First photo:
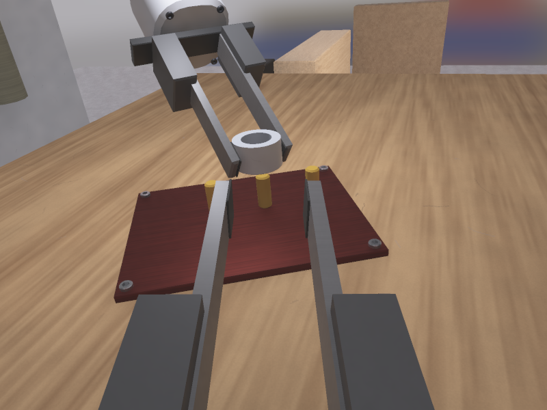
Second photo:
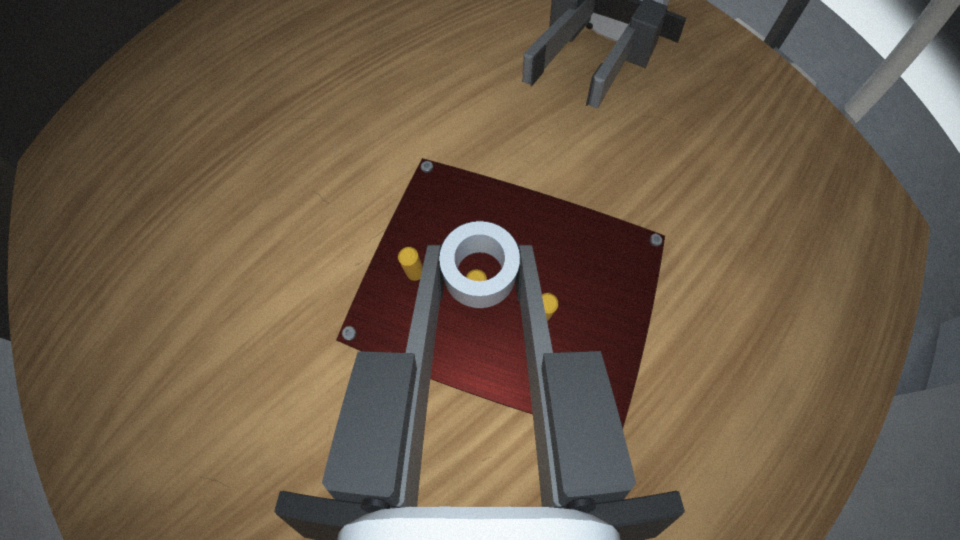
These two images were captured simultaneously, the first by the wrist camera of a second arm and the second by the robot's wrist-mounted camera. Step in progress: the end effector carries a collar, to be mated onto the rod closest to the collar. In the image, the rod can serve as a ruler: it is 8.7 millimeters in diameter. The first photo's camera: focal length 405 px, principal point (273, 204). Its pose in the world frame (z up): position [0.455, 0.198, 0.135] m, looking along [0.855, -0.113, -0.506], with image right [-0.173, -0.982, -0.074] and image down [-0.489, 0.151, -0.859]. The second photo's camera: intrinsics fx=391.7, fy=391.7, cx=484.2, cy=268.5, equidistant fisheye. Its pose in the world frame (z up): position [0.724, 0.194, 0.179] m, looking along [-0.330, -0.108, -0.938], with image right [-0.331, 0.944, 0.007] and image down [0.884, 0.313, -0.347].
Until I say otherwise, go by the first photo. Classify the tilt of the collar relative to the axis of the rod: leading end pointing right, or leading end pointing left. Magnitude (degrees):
0°
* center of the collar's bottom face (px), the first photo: (258, 164)
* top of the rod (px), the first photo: (262, 175)
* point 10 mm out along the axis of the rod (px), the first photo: (260, 160)
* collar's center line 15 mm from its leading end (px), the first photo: (256, 140)
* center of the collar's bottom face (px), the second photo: (479, 273)
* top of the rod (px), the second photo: (476, 278)
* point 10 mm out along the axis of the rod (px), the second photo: (475, 270)
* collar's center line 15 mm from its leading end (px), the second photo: (479, 259)
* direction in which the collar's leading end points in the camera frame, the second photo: [-0.01, 0.35, 0.94]
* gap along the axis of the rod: 7.4 mm
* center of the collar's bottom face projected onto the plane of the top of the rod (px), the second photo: (479, 279)
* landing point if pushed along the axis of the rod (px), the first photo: (260, 175)
